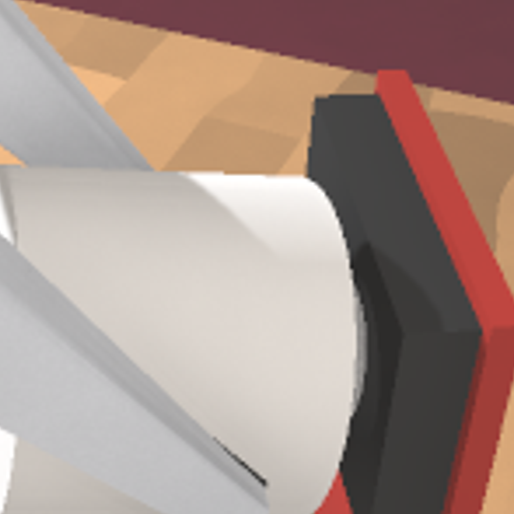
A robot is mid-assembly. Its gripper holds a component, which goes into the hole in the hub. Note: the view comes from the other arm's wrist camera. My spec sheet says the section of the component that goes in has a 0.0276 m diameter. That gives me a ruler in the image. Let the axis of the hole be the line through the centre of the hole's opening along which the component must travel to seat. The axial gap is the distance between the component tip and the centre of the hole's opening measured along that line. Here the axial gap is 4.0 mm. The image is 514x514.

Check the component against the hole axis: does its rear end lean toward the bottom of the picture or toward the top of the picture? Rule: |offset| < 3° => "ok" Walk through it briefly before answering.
Tip at (335, 350)
30 mm back along its center line: (158, 347)
If it were straight, that would be at (153, 360)
The difference has a component of 12.0 px toward the top of the picture
At about 6.21 px/mm, that's 12.0 / 6.21 = 1.9 mm
Its rear end leans asin(1.9 / 30) = 4° that way, so its tip points toward the bottom of the picture
Answer: Up

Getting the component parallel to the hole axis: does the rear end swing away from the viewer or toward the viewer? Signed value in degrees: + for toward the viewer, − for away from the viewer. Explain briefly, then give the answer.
If it were straight, the component would be seen about 77° from end-on
It's seen about 69° from end-on
Its rear end leans 77 - 69 = 8° toward the viewer, so its tip points away from the viewer
Answer: -8
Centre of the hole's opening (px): (357, 358)
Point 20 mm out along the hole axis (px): (237, 364)
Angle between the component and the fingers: 40°
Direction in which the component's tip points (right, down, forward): [0.98, 0.01, 0.22]
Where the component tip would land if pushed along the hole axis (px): (358, 349)
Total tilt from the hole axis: 9°
